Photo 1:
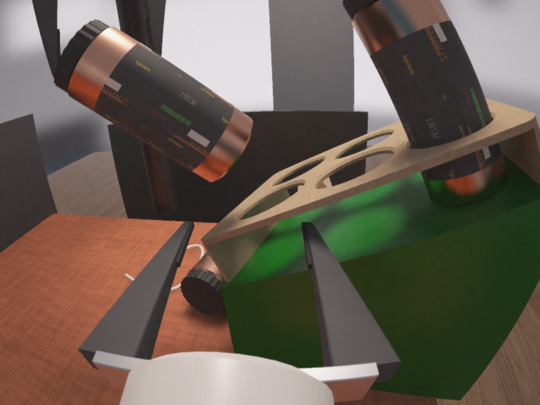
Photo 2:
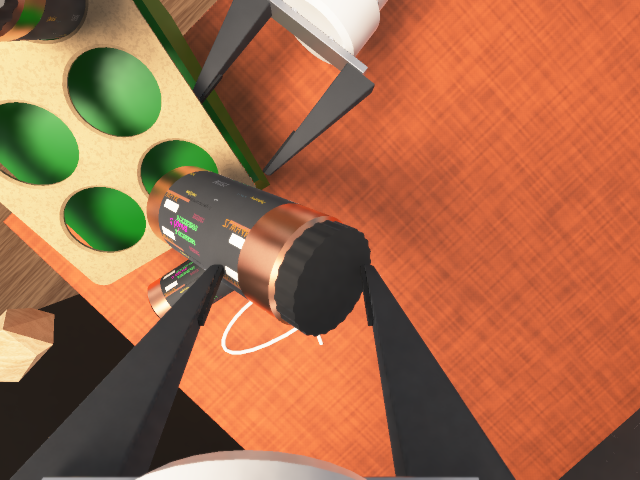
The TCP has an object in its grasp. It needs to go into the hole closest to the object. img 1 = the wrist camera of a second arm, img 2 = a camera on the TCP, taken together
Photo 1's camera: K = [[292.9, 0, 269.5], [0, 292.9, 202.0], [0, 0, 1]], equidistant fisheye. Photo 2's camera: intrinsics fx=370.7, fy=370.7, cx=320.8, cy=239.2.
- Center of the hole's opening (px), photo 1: (269, 199)
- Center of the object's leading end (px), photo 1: (231, 150)
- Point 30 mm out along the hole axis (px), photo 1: (250, 164)
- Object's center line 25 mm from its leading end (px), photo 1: (203, 132)
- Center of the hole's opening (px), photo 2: (180, 177)
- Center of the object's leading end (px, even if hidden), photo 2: (186, 206)
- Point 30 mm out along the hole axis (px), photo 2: (177, 192)
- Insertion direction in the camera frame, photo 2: [-0.24, -0.48, 0.84]
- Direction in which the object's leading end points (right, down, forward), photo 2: [-0.72, -0.31, 0.61]
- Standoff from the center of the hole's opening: 46 mm
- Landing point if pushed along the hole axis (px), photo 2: (190, 182)
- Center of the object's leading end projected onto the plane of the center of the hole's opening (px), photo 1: (260, 203)

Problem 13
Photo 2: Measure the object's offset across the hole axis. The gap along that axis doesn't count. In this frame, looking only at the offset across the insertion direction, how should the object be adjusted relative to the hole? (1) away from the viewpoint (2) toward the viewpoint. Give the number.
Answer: 2

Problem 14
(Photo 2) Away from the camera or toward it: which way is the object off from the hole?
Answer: away

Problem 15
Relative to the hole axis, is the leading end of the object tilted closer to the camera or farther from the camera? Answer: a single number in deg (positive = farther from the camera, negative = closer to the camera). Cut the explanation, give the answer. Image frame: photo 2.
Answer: 13

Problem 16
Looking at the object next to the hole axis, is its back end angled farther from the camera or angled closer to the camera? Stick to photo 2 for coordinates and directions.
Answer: Closer

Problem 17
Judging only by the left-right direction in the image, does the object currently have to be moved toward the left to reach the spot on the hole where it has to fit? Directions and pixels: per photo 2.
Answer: Yes
